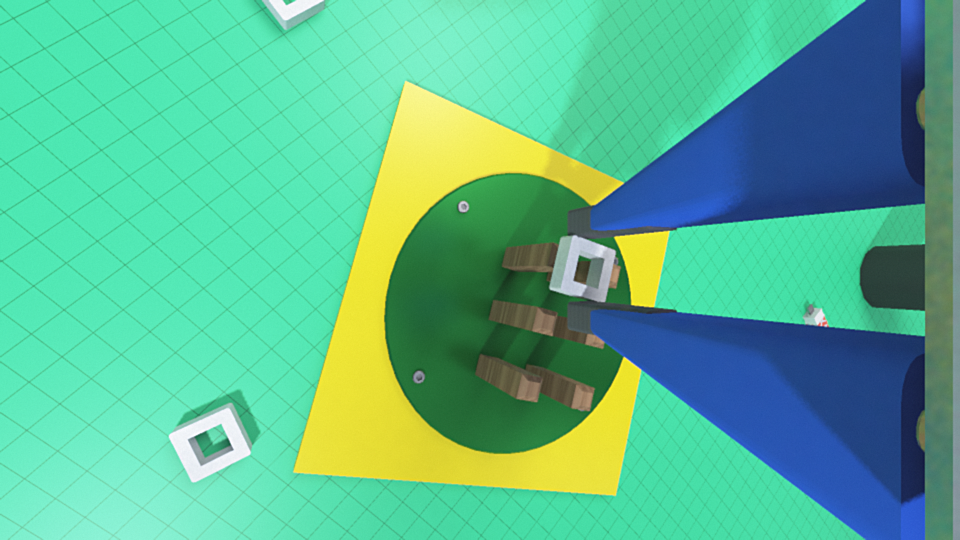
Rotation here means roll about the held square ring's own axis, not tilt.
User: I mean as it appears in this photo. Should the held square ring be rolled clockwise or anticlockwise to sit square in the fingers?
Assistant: Anticlockwise
